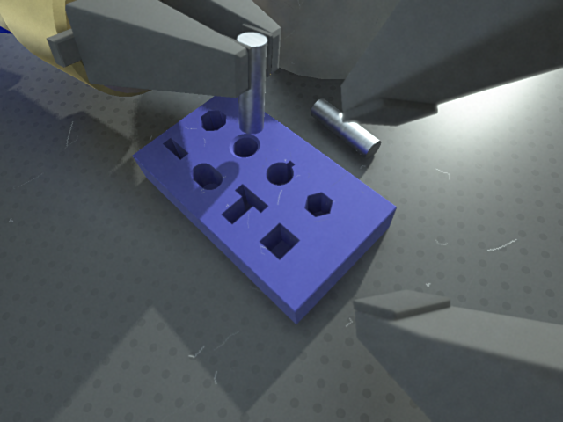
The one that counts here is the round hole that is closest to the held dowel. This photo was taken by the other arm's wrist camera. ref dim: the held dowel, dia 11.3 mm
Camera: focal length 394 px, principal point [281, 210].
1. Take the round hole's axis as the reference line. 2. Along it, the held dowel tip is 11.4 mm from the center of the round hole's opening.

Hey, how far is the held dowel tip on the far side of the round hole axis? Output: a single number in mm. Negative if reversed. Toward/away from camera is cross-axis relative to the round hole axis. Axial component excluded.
1

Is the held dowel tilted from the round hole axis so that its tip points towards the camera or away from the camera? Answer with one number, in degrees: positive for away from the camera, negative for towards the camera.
-10

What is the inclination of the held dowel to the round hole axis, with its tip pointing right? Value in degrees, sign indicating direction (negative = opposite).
-10

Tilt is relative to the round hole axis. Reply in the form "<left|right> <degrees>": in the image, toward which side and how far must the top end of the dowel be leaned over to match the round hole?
left 10
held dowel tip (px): [251, 126]
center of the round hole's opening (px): [244, 145]
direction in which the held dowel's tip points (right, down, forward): [-0.06, 0.66, 0.75]
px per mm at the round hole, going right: 2.1
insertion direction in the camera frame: [0.06, 0.49, 0.87]
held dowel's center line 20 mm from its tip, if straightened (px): [245, 94]
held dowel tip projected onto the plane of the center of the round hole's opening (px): [254, 142]
